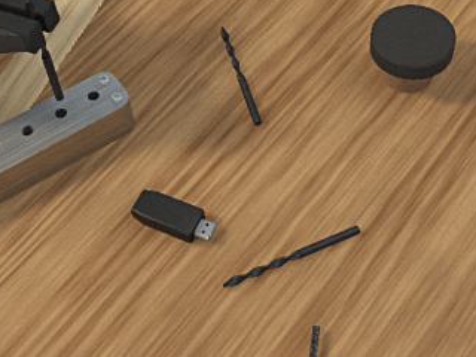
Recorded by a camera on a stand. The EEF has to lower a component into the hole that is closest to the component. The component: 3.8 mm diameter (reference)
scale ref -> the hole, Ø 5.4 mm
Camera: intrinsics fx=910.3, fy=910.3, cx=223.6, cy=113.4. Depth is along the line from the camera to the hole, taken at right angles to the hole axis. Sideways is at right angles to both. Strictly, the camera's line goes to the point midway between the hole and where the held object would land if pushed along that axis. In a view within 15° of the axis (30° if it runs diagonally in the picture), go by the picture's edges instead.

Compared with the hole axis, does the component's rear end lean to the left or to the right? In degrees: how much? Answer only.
0°
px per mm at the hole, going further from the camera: 1.8
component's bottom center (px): [60, 98]
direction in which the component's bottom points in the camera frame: [0.07, 0.61, 0.79]
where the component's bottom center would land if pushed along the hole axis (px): [63, 109]
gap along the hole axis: 7.7 mm
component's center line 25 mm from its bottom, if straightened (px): [47, 60]
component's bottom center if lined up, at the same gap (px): [57, 102]
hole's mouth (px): [60, 113]
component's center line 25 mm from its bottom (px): [47, 60]
